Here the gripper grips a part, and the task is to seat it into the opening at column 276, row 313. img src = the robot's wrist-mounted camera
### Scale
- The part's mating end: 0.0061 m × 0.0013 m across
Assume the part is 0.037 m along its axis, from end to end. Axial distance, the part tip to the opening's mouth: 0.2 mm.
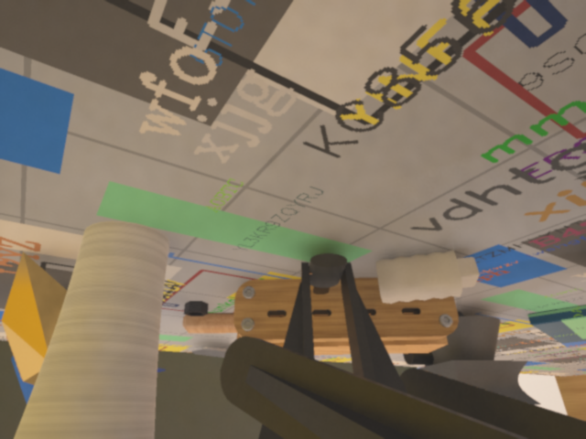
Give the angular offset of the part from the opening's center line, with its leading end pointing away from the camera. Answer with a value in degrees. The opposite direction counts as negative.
1

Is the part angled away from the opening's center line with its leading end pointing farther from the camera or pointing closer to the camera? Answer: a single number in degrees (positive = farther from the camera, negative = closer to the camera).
1

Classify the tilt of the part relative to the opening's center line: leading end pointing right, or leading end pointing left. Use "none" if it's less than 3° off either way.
none

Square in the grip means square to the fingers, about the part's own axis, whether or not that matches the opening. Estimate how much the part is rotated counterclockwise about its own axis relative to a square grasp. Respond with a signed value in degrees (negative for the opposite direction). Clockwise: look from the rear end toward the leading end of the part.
0

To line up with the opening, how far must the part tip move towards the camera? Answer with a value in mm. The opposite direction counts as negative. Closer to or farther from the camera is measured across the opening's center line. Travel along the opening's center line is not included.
10

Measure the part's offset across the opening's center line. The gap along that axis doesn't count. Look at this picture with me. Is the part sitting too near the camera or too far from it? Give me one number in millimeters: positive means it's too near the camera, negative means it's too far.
-10 mm
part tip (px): [320, 293]
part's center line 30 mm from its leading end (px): [326, 267]
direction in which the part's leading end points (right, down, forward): [0.00, 0.46, 0.89]
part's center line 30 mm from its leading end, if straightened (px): [327, 266]
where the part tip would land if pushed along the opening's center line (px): [320, 293]
